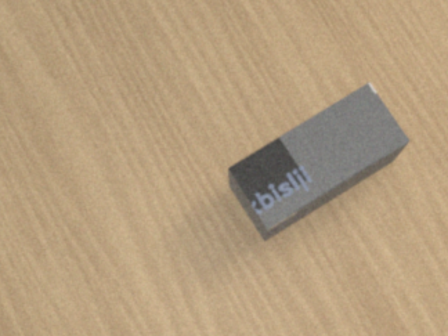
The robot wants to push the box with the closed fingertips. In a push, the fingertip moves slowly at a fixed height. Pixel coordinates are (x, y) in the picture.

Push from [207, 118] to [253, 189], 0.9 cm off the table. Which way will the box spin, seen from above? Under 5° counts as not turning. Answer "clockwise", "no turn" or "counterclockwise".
counterclockwise

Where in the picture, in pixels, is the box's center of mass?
[315, 164]

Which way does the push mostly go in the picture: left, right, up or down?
down
